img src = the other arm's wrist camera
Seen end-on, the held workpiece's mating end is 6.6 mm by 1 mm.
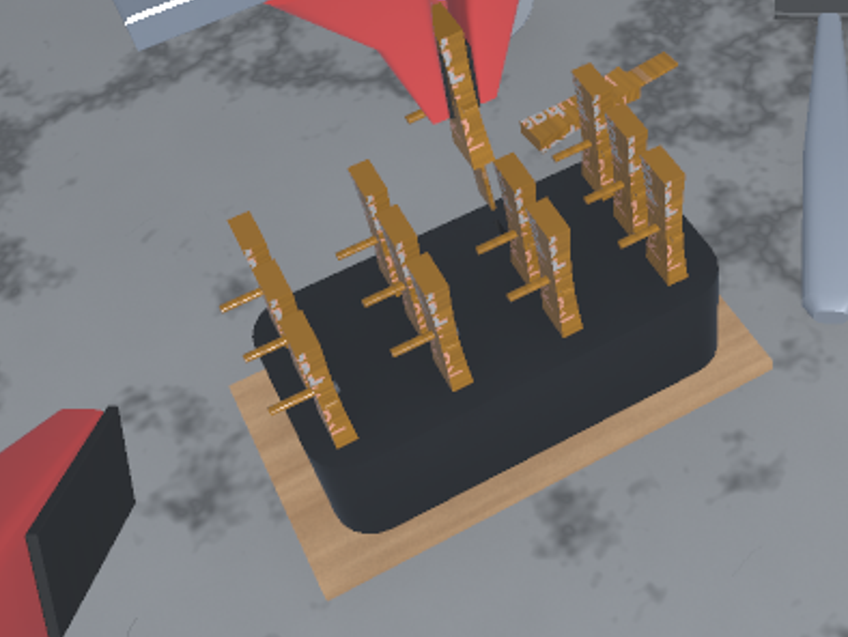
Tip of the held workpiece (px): (487, 199)
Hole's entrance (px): (501, 230)
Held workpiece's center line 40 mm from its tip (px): (445, 43)
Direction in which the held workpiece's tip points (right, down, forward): [0.12, 0.62, 0.77]
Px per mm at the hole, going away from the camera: 3.5
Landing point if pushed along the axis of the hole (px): (502, 272)
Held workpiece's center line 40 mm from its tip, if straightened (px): (456, 45)

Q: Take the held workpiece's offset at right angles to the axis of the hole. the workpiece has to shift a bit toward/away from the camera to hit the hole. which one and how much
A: away, 11.8 mm

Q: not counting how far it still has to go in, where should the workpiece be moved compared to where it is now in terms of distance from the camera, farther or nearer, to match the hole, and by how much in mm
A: farther, 11.8 mm

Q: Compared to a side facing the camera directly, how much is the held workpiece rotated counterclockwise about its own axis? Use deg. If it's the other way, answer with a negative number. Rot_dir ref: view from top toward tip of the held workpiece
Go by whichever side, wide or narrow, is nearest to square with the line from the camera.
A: 15.2

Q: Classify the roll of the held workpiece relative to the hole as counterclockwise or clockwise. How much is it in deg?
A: 0.0°

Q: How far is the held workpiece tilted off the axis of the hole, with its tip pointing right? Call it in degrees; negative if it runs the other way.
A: 2.5
